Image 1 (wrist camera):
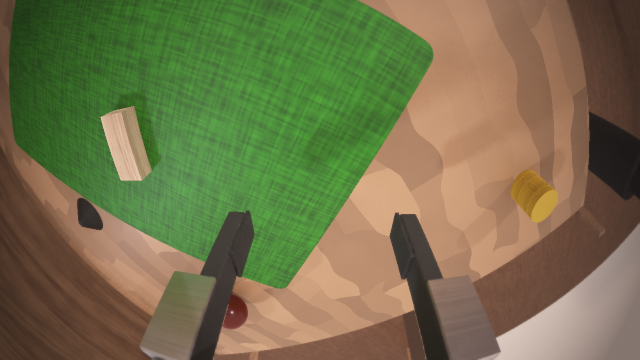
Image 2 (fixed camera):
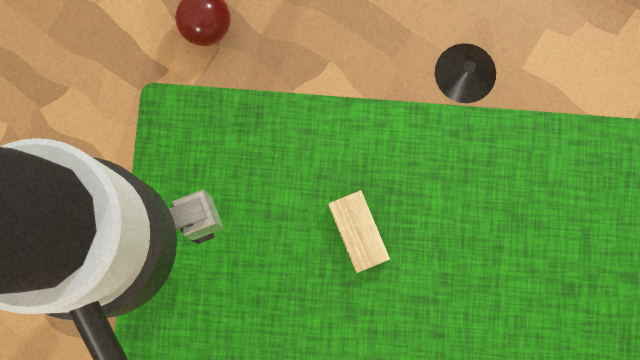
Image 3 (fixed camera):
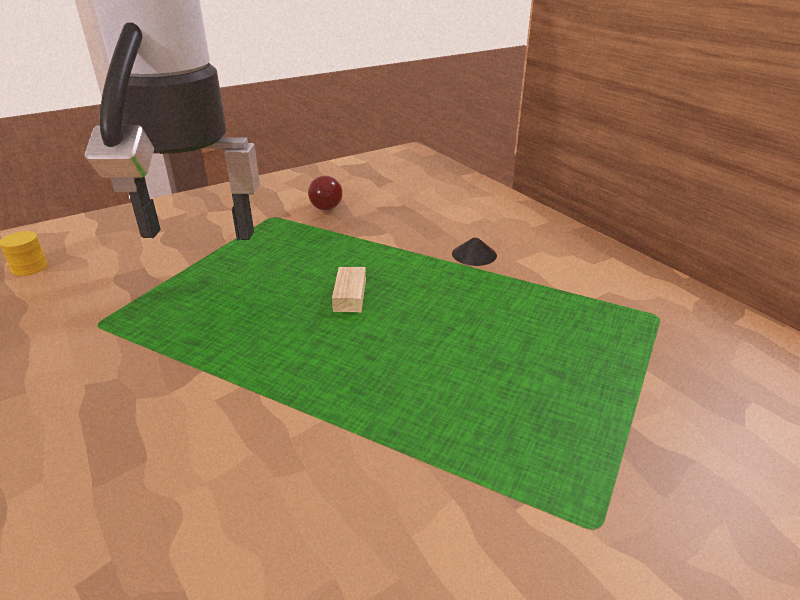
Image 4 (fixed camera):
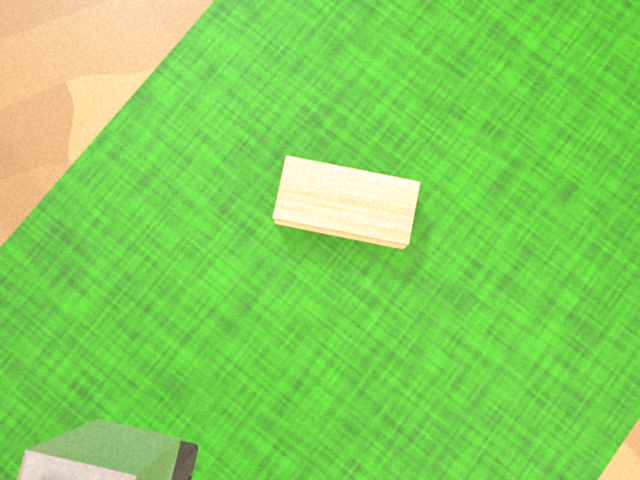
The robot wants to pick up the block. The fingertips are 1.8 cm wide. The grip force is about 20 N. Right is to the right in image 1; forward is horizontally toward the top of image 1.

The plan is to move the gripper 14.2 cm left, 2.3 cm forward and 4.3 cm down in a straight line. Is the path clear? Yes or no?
No
